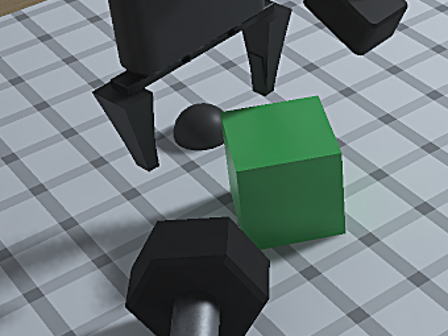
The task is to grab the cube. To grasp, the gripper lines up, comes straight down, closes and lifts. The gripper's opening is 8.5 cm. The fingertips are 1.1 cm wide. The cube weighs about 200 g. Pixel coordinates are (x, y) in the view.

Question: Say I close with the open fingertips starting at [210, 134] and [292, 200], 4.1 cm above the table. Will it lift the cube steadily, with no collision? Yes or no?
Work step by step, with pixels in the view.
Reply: Way in: clear.
The fingers overlap it by 2.0 cm from their tips.
Width at the pads: 6.7 cm
Once gripped, the pads press on it about 15° from head-on.
Weight: about 200 g
Center of mass: [282, 172], 2.0 cm horizontally from the middle of where it's gripped
The pads can hold that.
Answer: Yes
